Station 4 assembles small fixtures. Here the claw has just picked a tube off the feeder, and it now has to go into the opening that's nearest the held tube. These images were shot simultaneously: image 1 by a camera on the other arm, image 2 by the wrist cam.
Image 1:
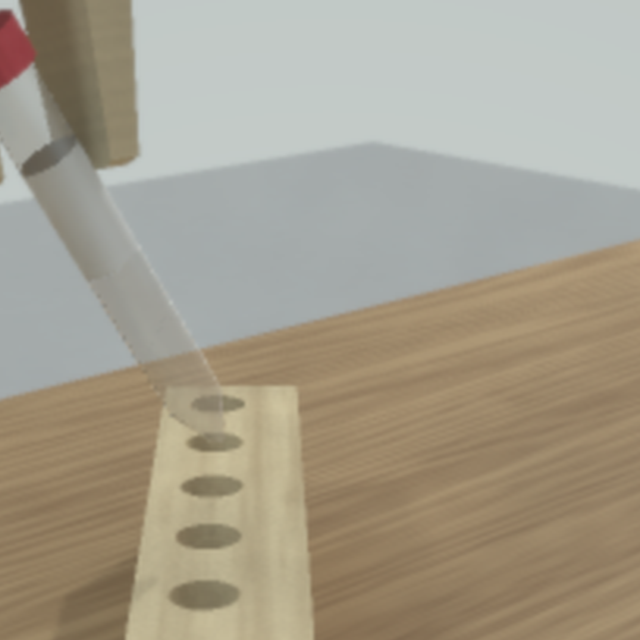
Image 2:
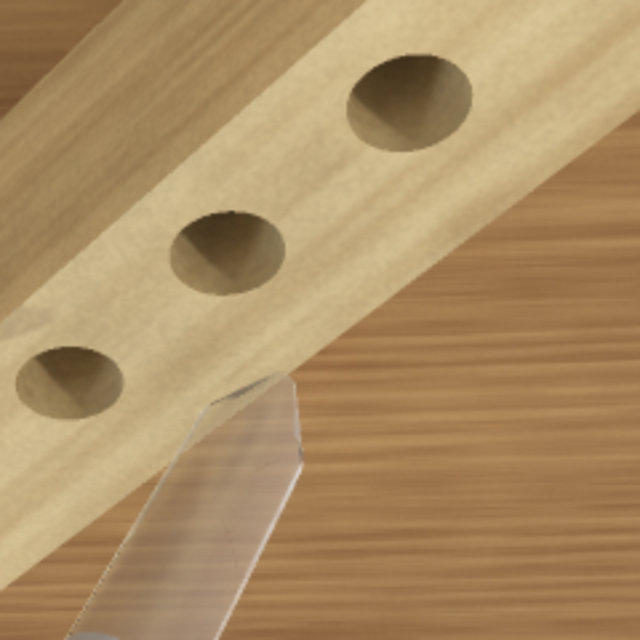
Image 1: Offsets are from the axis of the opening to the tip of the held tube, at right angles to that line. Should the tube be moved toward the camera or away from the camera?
toward the camera

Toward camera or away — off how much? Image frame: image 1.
2.0 mm away from the camera.

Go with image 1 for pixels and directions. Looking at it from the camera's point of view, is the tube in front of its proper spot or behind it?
behind

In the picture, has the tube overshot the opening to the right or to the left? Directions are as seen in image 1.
It has overshot to the right.

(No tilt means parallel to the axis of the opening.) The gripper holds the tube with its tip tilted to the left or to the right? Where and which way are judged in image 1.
The tip is tilted to the right.

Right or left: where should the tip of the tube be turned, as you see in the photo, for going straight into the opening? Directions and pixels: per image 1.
left

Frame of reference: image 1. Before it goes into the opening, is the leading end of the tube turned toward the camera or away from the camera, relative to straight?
away
